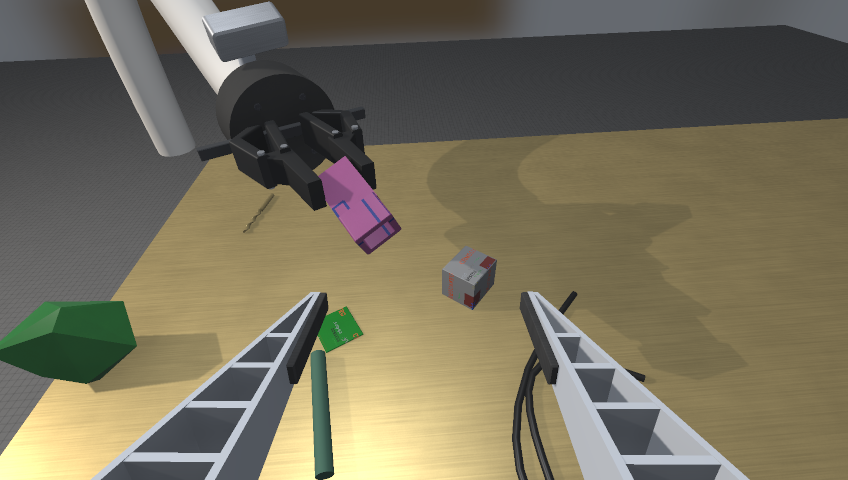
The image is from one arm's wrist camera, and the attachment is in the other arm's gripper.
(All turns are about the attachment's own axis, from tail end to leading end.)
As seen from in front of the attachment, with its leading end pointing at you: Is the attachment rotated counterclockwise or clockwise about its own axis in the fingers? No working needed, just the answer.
Counterclockwise
